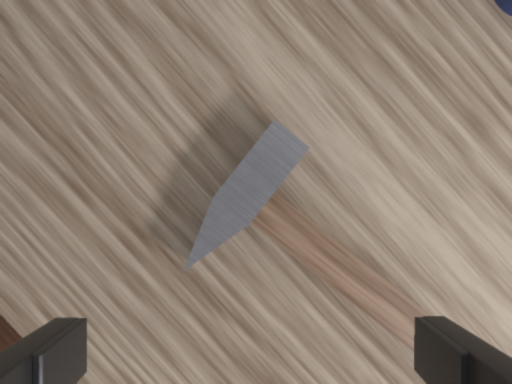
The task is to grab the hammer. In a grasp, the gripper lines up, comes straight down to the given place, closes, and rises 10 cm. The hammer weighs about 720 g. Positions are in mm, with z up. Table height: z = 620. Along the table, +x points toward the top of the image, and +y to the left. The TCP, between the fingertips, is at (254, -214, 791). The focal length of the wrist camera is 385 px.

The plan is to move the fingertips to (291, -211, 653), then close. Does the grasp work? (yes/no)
no

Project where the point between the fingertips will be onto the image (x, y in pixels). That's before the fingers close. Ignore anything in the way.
(246, 201)

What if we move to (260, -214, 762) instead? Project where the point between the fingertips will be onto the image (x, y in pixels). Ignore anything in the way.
(251, 295)

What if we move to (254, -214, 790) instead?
(252, 341)

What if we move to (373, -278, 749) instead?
(408, 9)

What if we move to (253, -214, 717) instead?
(251, 285)
